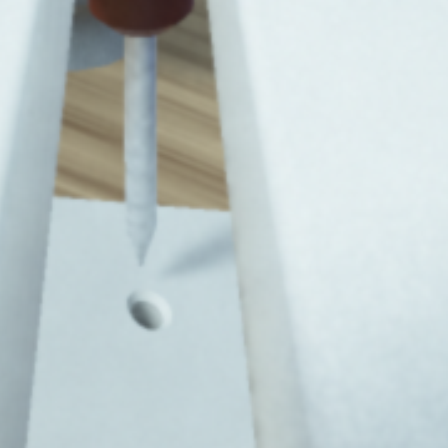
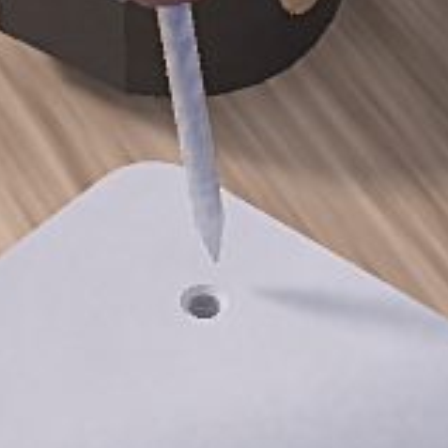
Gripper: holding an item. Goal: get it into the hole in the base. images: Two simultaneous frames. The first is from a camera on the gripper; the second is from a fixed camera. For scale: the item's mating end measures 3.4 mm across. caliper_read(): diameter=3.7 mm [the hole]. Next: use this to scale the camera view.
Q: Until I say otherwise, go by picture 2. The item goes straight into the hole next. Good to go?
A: Not yet. Tilt the item's upper end 9° right and 18° closer to the camera, pivoting on its bottom. Shift the item 0.1 cm left and 0.3 cm closer to the camera. Then slide it straight in.
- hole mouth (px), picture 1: [149, 310]
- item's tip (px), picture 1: [140, 264]
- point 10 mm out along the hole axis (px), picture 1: [182, 240]
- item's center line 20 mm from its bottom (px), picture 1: [140, 107]
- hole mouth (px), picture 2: [204, 301]
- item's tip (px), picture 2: [216, 261]
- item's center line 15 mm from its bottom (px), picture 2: [194, 134]
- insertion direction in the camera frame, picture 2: [0.00, 0.66, 0.75]
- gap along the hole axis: 0.3 cm
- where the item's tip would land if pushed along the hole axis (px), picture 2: [215, 279]
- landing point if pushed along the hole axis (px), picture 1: [132, 283]

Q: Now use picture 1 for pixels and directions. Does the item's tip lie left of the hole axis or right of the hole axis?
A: left
